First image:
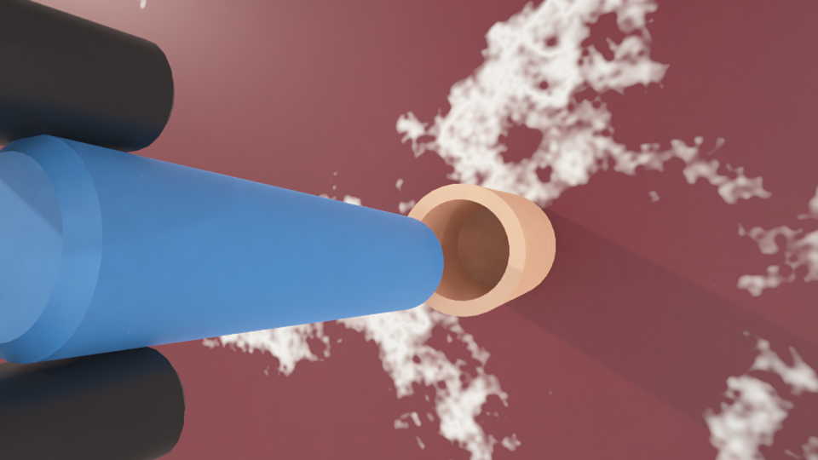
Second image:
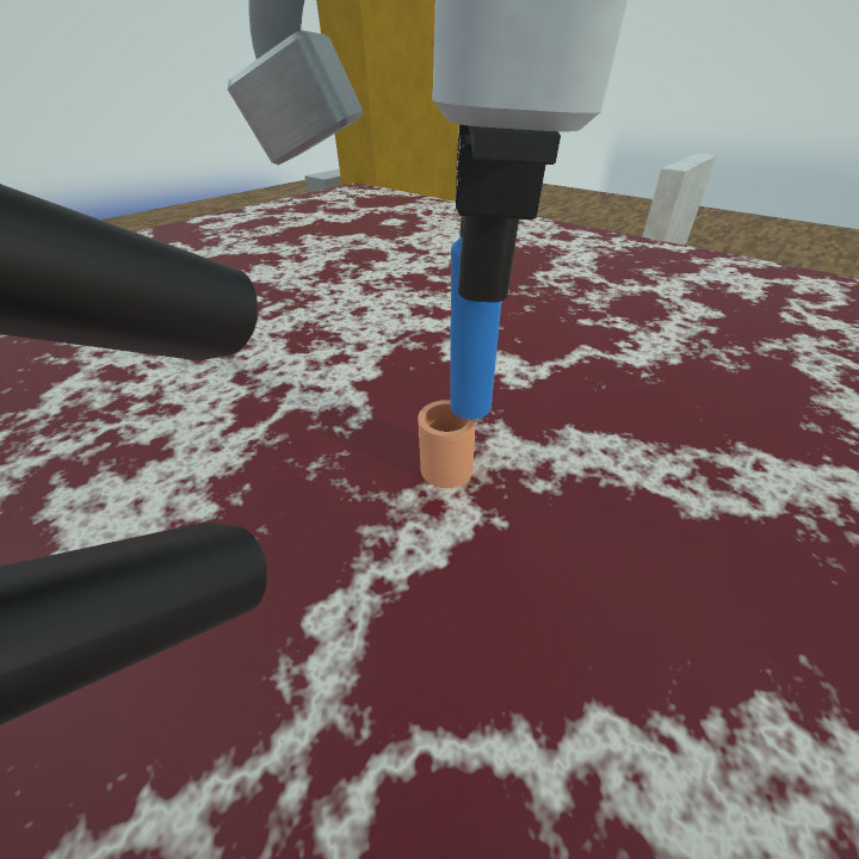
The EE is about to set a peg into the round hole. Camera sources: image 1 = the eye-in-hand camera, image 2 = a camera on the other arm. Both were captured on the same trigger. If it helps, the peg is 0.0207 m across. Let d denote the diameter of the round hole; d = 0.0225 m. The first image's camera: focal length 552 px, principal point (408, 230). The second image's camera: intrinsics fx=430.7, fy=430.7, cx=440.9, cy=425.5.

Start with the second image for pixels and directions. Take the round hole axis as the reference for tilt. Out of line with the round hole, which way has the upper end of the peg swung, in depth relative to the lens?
Toward the lens

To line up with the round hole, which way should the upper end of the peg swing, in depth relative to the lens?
Away from the lens

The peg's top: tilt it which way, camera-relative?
Away from the camera.

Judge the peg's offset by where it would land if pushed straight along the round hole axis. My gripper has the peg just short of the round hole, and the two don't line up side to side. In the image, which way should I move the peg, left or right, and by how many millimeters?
Left, 11.8 mm

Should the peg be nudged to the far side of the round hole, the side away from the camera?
No

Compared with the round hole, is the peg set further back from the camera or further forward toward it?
Further back

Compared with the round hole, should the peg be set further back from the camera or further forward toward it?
Further forward
